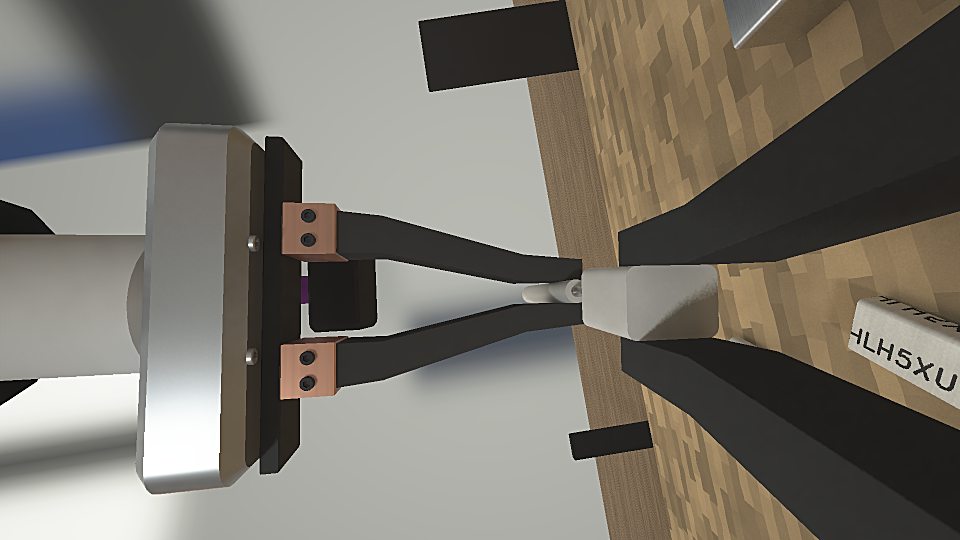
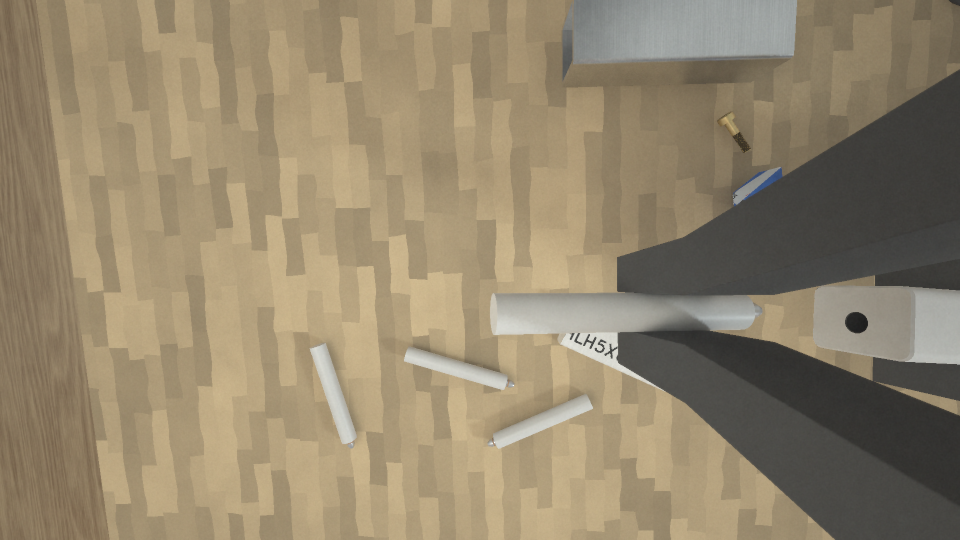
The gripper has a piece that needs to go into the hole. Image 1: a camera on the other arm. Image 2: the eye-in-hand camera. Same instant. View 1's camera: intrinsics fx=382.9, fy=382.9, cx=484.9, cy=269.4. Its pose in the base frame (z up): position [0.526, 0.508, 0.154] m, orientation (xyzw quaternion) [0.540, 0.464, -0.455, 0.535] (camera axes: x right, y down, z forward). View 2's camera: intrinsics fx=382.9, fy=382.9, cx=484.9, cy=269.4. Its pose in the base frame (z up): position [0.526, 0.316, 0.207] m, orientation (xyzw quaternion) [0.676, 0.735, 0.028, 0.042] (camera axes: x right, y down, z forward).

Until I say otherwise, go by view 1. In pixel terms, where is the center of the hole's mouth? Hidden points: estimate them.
(618, 298)
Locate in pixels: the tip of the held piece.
(582, 290)
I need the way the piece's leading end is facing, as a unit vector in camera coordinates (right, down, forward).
[0.18, -0.08, -0.98]
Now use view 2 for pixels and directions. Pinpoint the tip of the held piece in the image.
(758, 310)
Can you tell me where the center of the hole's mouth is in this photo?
(856, 322)
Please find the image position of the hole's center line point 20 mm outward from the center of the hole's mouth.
(779, 317)
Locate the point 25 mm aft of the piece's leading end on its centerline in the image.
(657, 311)
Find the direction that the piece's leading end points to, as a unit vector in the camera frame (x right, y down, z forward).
[0.99, 0.01, 0.15]
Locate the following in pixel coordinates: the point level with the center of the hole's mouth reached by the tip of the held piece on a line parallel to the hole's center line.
(855, 316)
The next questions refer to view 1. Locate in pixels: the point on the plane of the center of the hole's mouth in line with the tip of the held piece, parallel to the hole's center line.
(618, 294)
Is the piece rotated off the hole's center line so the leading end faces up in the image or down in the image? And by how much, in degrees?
4° up
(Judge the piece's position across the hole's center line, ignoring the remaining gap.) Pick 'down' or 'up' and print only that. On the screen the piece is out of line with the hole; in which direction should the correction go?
down
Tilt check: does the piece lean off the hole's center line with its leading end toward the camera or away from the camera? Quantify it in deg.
1° away
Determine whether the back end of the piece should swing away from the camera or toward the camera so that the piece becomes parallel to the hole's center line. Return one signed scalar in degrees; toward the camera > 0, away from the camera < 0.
-1
